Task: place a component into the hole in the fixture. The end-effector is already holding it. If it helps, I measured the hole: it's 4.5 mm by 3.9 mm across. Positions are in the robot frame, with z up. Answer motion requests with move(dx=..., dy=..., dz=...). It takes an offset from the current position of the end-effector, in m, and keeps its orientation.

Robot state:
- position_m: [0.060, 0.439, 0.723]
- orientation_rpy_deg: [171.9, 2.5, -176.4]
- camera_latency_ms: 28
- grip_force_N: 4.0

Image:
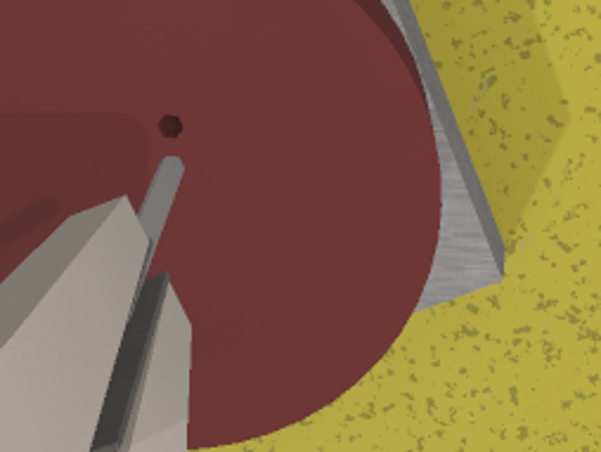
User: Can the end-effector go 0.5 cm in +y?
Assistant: move(dx=0.000, dy=0.005, dz=0.000)
